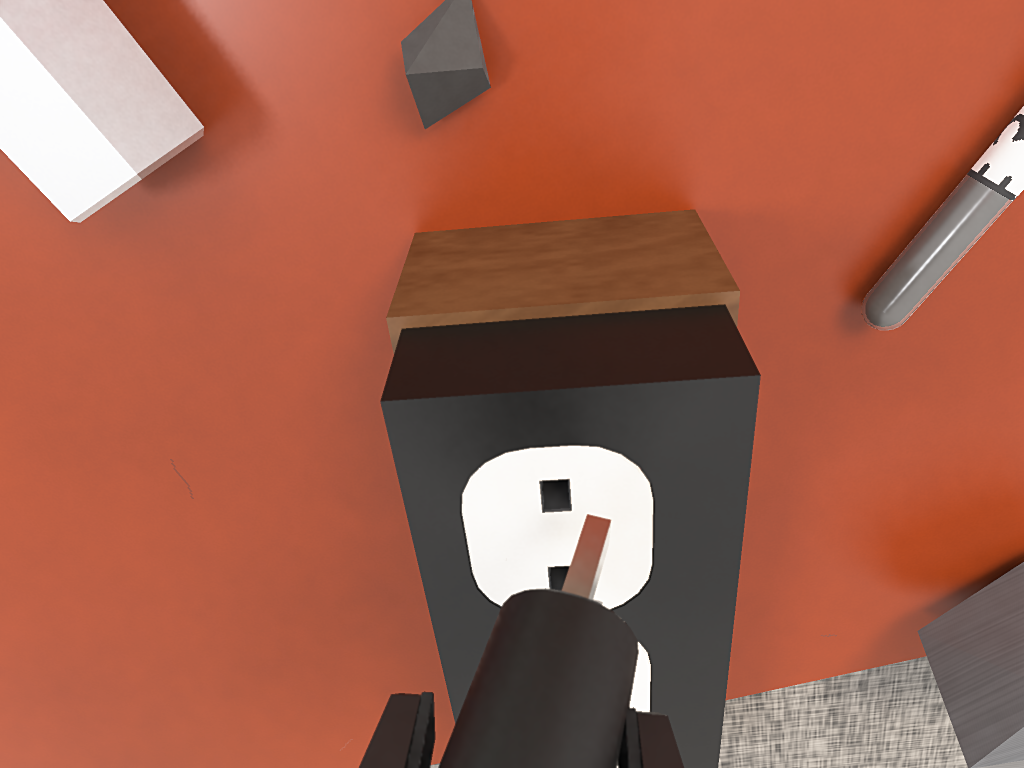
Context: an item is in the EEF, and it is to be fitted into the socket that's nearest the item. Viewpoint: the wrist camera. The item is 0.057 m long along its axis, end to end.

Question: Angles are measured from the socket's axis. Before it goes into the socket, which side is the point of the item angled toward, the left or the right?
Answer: It's angled toward the right.
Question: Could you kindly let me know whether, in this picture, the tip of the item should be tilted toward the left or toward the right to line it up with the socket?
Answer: The tip should be tilted toward the left.
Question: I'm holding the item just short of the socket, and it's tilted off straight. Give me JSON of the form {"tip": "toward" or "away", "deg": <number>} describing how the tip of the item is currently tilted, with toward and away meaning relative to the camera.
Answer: {"tip": "toward", "deg": 4}
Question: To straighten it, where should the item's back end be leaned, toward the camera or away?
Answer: It should be leaned toward the camera.
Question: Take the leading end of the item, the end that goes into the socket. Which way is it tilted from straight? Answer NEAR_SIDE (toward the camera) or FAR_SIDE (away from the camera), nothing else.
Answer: NEAR_SIDE
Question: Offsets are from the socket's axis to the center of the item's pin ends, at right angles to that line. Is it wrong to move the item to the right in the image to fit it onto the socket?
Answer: Yes
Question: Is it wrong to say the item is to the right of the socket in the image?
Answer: No
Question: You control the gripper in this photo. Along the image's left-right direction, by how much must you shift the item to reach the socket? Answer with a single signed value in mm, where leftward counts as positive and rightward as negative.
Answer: +6.0 mm
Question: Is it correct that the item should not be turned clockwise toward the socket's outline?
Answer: Yes
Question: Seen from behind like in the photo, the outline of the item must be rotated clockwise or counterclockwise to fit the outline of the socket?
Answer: counterclockwise
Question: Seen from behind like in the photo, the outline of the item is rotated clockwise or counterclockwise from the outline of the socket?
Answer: clockwise
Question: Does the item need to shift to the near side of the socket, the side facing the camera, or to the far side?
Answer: far
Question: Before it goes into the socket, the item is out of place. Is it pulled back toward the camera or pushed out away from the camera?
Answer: Pulled back
